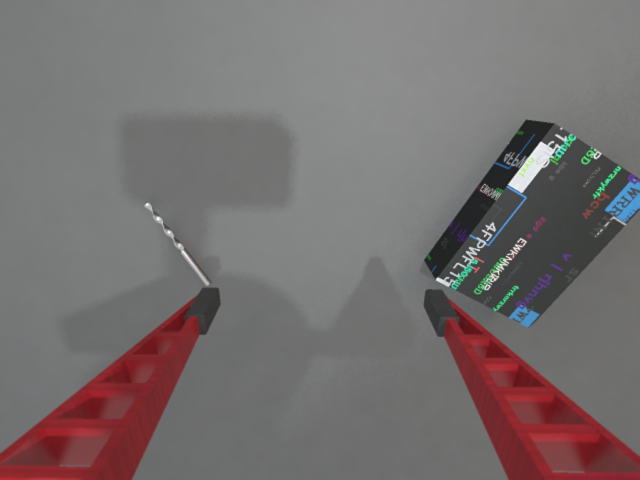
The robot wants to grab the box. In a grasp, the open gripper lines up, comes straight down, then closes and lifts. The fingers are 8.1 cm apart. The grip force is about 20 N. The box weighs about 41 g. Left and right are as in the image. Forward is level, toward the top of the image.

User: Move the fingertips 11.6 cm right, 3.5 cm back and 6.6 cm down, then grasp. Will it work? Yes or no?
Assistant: No
